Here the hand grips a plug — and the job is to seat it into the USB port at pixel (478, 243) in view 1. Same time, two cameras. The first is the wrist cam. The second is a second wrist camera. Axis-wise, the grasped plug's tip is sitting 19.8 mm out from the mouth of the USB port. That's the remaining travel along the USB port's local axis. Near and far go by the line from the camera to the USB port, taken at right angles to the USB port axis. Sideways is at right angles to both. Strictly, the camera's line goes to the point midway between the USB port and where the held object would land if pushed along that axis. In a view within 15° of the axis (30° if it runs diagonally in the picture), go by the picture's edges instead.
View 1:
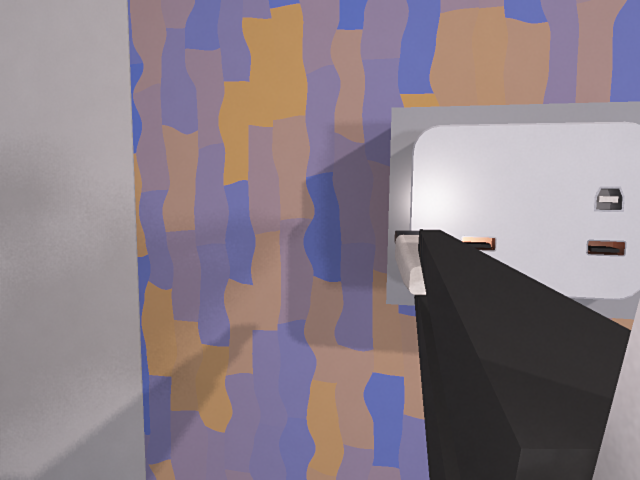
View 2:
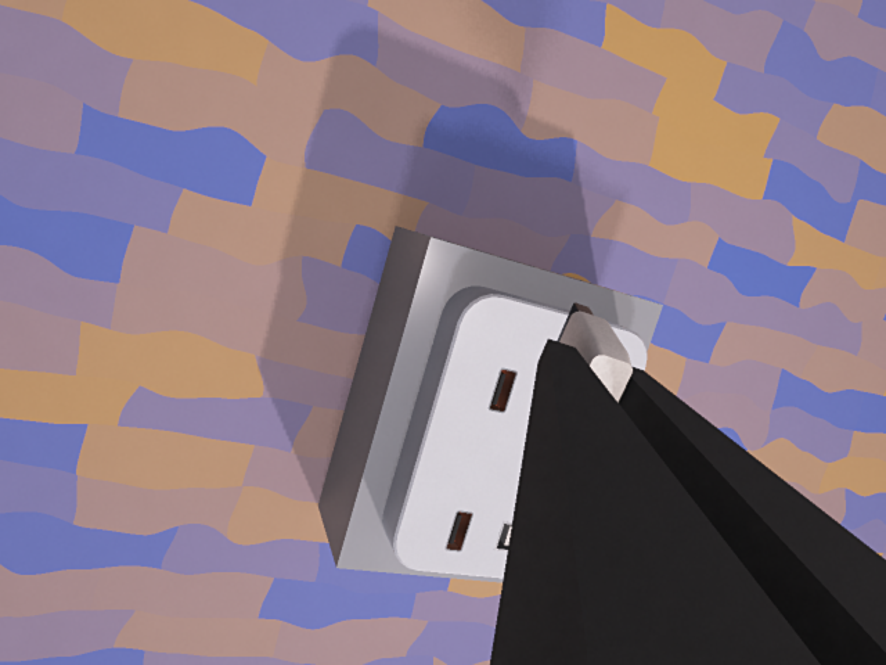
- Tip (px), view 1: (410, 236)
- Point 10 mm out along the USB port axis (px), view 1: (481, 246)
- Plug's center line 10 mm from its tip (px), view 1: (415, 246)
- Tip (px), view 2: (572, 324)
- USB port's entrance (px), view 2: (502, 390)
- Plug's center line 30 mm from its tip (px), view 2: (595, 370)
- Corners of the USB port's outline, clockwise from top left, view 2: (501, 369), (516, 372), (504, 412), (489, 409)
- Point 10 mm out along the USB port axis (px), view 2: (516, 401)
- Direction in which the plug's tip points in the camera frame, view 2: [0.01, -0.35, 0.93]
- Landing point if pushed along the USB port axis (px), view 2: (539, 310)
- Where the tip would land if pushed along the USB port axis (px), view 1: (412, 232)

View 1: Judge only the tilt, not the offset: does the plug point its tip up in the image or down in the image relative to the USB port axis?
Up

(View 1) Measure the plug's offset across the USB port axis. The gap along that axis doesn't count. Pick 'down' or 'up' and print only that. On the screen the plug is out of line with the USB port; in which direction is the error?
up

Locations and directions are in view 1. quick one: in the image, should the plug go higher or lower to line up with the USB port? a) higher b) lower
b

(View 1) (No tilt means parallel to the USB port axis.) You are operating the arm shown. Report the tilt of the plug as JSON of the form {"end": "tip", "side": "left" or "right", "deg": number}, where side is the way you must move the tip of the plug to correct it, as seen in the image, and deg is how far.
{"end": "tip", "side": "right", "deg": 12}

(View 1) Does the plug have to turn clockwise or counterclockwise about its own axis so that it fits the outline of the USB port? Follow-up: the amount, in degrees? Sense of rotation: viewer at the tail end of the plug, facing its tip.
Counterclockwise, 1°

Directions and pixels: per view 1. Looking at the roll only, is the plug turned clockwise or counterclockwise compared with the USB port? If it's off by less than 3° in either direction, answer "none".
none

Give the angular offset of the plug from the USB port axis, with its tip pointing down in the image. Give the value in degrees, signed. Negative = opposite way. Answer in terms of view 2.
-16
